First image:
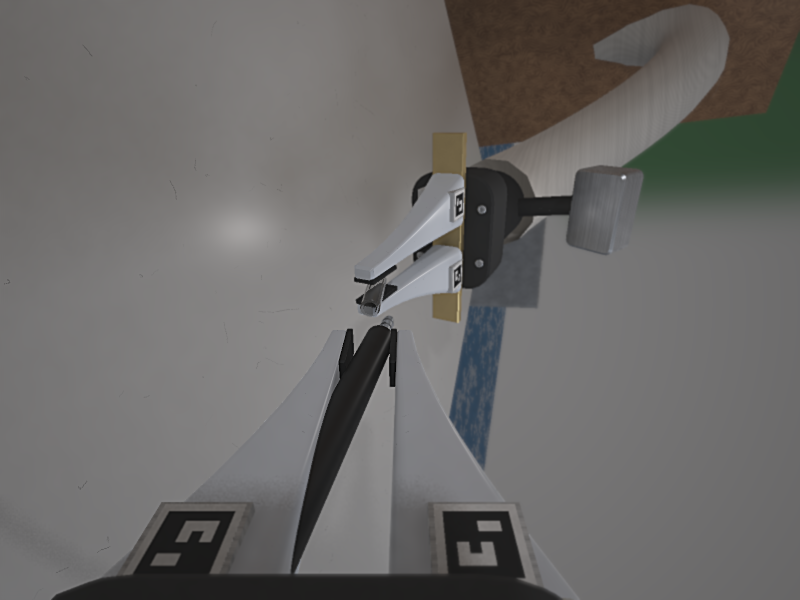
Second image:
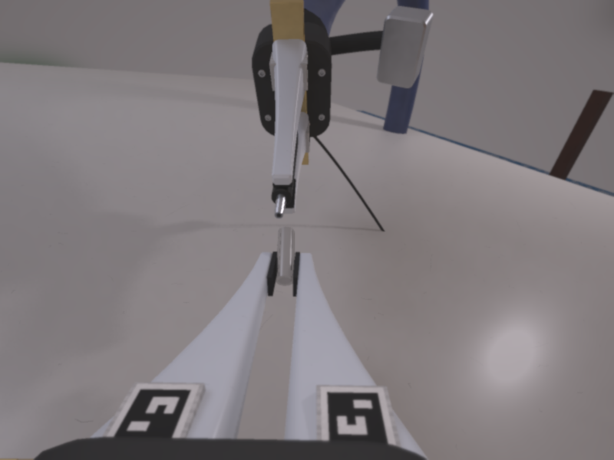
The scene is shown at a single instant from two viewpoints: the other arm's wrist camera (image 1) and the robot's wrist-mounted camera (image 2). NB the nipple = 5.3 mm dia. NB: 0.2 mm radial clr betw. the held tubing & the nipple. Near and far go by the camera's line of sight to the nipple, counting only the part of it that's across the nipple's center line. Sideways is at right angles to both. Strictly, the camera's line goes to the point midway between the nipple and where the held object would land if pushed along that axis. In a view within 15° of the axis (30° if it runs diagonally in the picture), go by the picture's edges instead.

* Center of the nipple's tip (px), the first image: (389, 320)
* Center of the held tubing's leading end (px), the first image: (370, 308)
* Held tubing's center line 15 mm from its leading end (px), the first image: (374, 292)
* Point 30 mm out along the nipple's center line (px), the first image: (403, 291)
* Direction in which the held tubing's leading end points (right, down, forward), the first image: [-0.06, 0.46, -0.89]
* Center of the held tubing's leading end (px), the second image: (286, 231)
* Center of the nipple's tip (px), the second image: (278, 215)
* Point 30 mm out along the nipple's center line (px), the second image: (271, 259)
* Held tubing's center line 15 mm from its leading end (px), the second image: (285, 256)
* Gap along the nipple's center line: 2 mm
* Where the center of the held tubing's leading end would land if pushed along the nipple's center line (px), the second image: (286, 228)
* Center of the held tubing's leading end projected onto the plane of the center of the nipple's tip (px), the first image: (368, 310)

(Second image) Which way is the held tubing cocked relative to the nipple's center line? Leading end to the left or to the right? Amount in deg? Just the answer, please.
4 deg left

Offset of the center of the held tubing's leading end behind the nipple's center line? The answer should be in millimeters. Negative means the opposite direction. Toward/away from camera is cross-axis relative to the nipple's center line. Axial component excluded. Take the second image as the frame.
8

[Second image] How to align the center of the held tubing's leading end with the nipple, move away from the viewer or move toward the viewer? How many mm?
8 mm toward

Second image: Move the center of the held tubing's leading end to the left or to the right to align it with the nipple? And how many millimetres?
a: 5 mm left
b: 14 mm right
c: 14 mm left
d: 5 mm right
a

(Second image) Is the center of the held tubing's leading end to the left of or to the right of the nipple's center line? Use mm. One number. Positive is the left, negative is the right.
-5

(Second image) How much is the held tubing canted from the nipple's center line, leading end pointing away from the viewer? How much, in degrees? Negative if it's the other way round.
-7

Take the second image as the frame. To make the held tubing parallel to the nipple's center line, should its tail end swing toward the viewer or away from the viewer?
Toward

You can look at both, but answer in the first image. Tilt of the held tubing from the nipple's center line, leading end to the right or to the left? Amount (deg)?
8 deg right

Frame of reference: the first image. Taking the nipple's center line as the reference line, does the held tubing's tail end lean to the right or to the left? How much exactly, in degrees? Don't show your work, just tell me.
8 deg left

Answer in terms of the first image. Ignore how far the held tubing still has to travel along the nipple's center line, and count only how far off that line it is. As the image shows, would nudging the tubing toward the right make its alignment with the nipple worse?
No
